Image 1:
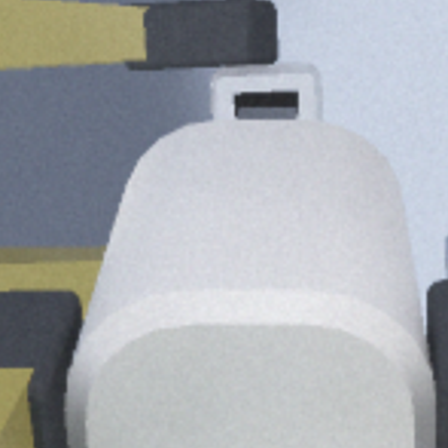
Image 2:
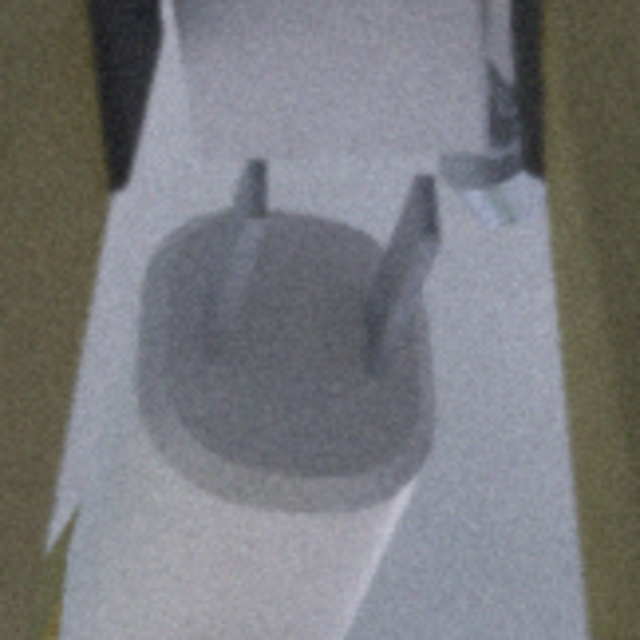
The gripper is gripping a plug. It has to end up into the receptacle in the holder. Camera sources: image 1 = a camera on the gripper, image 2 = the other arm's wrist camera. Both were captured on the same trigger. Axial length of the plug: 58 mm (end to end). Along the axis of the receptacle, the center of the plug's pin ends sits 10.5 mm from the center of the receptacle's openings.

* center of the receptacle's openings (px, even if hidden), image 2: (344, 91)
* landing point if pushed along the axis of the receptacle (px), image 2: (337, 92)
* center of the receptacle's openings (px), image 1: (269, 158)
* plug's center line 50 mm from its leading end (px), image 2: (209, 566)
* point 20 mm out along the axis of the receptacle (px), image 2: (359, 274)
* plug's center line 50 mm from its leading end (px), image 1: (254, 388)
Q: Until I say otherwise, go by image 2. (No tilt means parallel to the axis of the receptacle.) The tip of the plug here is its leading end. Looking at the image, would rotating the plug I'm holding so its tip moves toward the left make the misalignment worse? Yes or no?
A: No
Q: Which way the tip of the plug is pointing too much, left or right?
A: It points too much to the right.
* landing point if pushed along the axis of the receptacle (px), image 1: (269, 162)
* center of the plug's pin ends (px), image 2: (345, 192)
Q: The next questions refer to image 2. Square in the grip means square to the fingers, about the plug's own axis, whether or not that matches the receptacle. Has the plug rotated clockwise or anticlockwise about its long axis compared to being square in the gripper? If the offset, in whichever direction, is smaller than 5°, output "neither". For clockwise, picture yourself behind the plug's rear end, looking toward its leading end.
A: neither
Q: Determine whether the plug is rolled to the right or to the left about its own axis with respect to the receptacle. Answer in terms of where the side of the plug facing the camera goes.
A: right
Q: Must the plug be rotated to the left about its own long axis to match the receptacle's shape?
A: yes
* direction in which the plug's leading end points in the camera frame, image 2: [0.27, -0.76, -0.59]
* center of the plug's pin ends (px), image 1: (268, 167)
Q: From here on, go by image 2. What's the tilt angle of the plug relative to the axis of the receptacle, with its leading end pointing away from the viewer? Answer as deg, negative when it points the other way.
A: 1
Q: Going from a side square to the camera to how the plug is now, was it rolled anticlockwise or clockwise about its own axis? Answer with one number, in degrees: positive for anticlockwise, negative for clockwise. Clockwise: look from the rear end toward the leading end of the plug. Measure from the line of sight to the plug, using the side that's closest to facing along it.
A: -17
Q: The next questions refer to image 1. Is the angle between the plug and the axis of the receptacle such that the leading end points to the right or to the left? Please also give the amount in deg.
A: right, 1°
